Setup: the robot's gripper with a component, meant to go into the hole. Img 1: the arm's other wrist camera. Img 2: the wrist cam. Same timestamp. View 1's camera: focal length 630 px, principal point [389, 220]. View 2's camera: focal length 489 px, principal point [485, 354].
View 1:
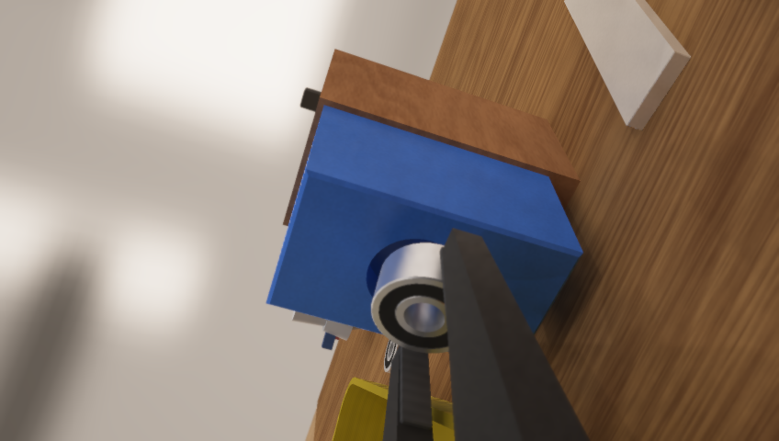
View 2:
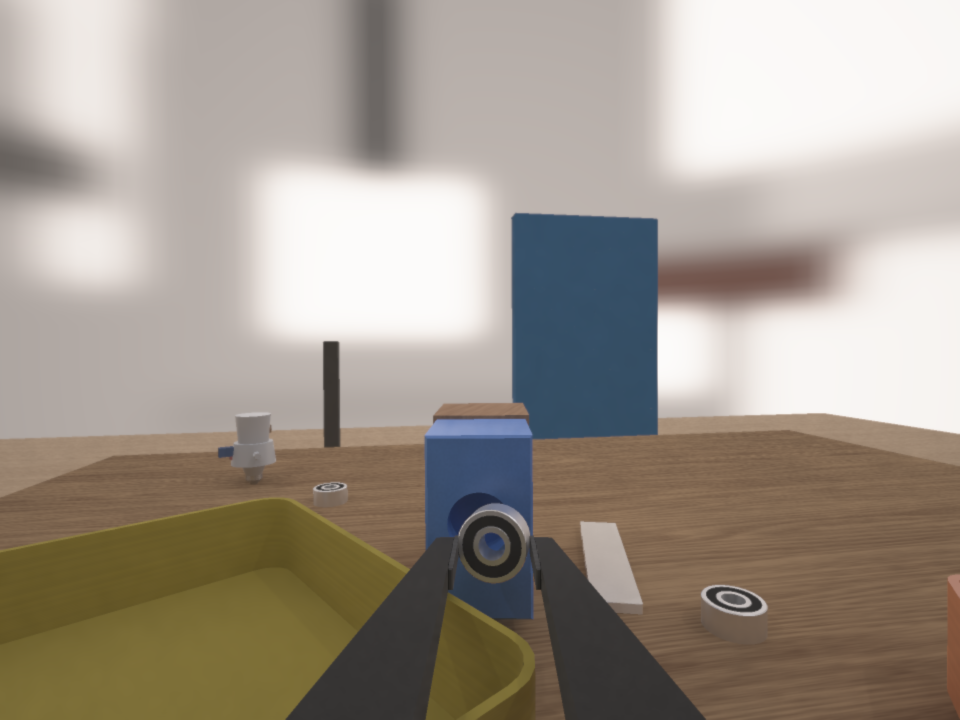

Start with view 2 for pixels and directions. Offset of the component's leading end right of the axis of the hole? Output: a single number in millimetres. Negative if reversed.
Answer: 6.3
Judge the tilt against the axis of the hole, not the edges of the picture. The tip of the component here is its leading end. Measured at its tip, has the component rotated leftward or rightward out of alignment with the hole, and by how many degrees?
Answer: Rightward, 10°
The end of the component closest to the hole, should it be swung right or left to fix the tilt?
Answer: It should be swung left.
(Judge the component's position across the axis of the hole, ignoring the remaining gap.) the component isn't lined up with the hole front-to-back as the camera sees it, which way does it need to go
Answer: forward, toward the camera
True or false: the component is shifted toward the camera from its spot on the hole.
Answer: False
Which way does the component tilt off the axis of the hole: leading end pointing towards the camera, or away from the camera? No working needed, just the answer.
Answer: away
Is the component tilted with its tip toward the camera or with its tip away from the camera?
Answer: It's tilted 6° with its tip away from the camera.
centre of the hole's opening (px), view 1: [414, 279]
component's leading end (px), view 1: [430, 282]
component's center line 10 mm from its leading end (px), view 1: [424, 316]
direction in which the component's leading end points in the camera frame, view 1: [0.18, -0.61, 0.78]
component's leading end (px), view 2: [497, 537]
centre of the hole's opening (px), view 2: [479, 524]
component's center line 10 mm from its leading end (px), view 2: [491, 546]
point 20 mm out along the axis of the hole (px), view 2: [477, 547]
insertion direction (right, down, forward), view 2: [0.02, -0.01, 1.00]
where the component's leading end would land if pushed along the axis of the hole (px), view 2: [496, 527]
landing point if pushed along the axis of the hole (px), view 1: [428, 259]
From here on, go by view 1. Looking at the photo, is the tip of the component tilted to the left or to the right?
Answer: To the right.
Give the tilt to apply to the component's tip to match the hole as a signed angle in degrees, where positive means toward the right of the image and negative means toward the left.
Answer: -10°
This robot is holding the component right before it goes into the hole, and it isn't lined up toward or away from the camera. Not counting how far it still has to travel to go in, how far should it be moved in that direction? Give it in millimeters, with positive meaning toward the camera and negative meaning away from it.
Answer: -5.3 mm
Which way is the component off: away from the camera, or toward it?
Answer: toward
